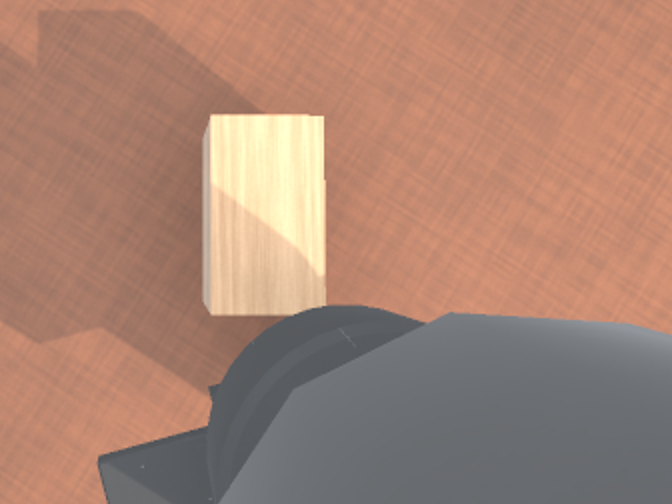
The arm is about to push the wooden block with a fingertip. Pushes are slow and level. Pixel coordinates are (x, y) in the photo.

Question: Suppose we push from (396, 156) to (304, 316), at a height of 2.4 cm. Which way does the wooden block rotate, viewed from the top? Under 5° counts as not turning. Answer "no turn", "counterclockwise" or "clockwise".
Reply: clockwise
